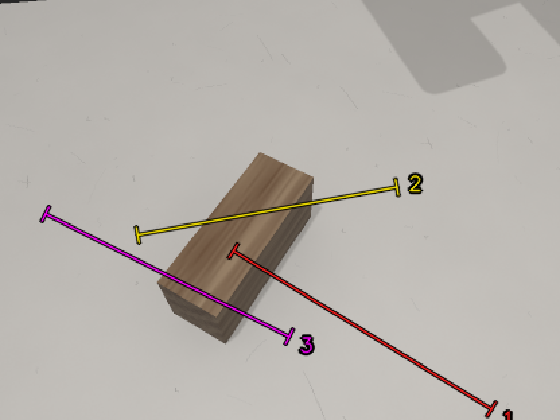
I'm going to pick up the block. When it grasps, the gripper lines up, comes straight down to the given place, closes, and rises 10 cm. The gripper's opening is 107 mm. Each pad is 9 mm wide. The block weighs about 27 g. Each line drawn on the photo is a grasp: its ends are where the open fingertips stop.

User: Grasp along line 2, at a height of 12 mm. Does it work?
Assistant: Yes.
